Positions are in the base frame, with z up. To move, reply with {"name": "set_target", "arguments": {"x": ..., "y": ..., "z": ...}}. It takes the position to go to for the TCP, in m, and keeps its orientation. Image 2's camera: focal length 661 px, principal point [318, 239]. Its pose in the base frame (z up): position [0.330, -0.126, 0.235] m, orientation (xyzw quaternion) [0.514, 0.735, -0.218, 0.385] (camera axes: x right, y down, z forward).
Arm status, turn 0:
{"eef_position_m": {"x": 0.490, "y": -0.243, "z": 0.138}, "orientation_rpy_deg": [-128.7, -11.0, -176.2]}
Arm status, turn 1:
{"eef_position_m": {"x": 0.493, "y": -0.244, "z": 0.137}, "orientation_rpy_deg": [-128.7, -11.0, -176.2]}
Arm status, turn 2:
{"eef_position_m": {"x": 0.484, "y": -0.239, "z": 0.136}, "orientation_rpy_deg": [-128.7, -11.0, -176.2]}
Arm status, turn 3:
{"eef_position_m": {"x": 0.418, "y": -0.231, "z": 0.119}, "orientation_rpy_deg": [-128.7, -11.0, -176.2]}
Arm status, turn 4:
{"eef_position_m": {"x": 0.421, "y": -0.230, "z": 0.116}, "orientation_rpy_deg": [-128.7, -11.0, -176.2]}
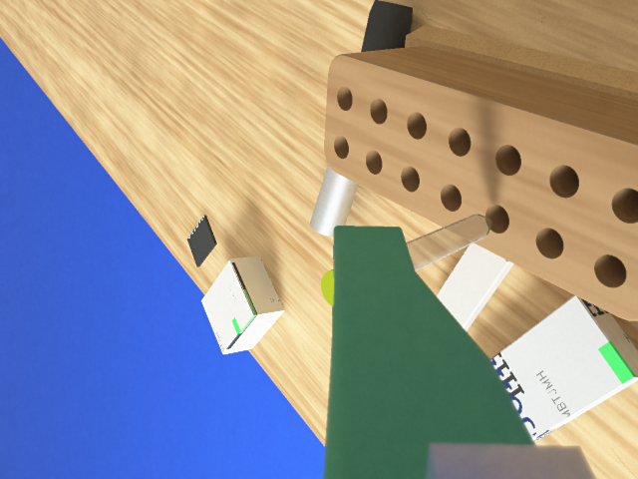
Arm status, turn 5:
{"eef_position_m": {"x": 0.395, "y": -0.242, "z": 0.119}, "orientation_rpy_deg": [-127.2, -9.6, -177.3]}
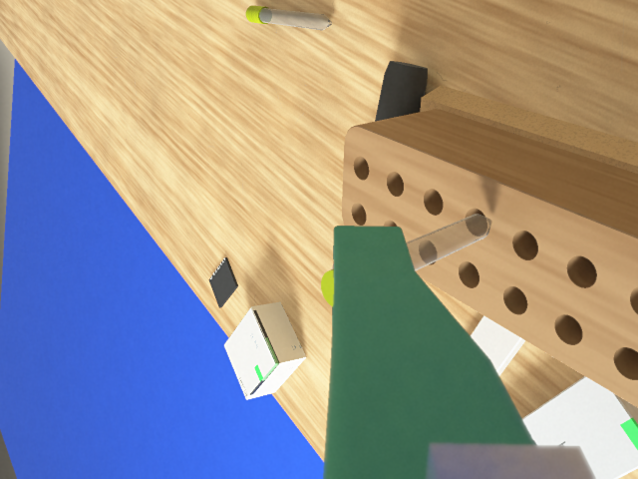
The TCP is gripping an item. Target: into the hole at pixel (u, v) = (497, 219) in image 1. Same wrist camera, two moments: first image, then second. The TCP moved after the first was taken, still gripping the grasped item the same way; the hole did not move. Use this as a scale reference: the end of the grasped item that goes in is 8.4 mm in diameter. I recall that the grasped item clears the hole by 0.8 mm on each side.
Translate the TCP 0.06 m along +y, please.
{"name": "set_target", "arguments": {"x": 0.395, "y": -0.182, "z": 0.119}}
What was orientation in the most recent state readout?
[-127.2, -9.6, -177.3]
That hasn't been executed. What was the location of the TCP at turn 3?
{"x": 0.418, "y": -0.231, "z": 0.119}
